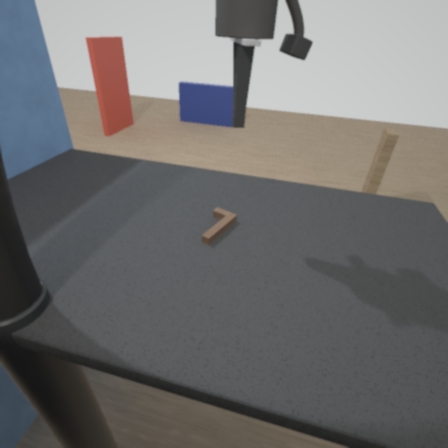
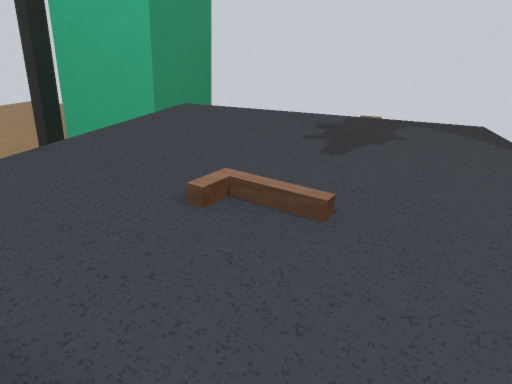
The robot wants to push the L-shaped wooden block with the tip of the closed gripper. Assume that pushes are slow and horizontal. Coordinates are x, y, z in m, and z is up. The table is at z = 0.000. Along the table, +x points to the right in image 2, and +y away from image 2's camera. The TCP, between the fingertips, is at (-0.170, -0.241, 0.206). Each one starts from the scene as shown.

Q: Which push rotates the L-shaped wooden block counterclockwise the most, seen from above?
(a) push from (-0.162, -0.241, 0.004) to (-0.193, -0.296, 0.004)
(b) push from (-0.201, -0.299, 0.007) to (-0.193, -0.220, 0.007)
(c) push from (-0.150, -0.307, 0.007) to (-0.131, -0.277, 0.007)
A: (c)

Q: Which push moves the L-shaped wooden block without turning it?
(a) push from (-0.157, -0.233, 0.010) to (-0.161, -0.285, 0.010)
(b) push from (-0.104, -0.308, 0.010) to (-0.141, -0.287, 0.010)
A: (b)

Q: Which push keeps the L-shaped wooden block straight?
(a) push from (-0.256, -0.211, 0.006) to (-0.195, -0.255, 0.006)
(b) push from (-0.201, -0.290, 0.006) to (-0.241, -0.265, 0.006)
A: (a)

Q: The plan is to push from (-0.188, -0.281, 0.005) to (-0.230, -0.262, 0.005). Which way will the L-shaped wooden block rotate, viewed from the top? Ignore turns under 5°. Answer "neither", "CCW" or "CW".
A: CW
